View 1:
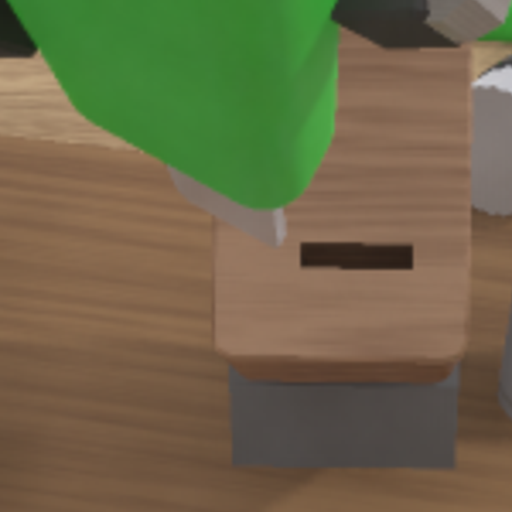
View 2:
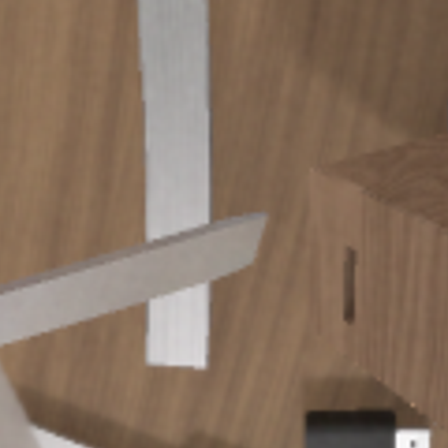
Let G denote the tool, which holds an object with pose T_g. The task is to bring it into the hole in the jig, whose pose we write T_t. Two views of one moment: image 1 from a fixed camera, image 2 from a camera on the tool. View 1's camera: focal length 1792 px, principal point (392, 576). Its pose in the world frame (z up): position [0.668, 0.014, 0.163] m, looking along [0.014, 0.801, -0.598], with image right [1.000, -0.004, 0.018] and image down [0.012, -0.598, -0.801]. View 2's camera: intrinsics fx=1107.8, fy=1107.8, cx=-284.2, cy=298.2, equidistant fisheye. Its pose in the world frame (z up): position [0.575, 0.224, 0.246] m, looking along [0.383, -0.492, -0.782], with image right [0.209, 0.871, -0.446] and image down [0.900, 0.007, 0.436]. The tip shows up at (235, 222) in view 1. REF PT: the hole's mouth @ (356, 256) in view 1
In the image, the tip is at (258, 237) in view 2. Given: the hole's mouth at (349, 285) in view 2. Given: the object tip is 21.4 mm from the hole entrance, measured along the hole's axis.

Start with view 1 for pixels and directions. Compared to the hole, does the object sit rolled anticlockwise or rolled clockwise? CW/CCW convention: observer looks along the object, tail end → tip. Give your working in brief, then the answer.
Across its tip, its midline runs from (191, 198) to (278, 246)
Matched to the hole, that would run from (185, 221) to (284, 223)
So it's rolled about 28° clockwise
Answer: clockwise

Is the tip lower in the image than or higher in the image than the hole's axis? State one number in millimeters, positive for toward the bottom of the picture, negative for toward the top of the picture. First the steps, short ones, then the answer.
Tip at (235, 222), hole at (356, 256)
Gap along the axis ≈ 21.4 mm
Pushed straight in, it lands at (246, 247)
Its miss has a component of 8.6 px toward the top of the picture
Scale that way ≈ 7.37 px/mm
Offset = 8.6 / 7.37 = 1.2 mm
Answer: -1.2

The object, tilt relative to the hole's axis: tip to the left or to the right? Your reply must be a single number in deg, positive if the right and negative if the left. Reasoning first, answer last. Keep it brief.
Tip at (235, 222)
50 mm back along its center line: (211, 142)
If it were straight, that would be at (196, 141)
The difference has a component of 15.4 px to the right
At about 10.36 px/mm, that's 15.4 / 10.36 = 1.5 mm
Its tail end leans asin(1.5 / 50) = 2° that way, so its tip points to the left
Answer: -2

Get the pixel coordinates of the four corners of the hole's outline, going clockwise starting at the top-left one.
(300, 242), (412, 243), (412, 269), (300, 268)

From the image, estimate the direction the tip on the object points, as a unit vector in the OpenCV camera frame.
[-0.04, -0.04, 1.00]

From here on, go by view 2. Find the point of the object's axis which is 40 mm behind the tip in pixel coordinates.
(52, 300)

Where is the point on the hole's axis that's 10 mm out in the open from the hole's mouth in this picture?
(307, 298)

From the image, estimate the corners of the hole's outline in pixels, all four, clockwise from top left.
(344, 244), (355, 250), (353, 326), (342, 319)

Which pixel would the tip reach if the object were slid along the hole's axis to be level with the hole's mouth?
(353, 211)

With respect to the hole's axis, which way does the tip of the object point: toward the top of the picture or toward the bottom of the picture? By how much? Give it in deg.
up, 1°

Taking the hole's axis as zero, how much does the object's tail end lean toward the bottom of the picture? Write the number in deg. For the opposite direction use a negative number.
+1
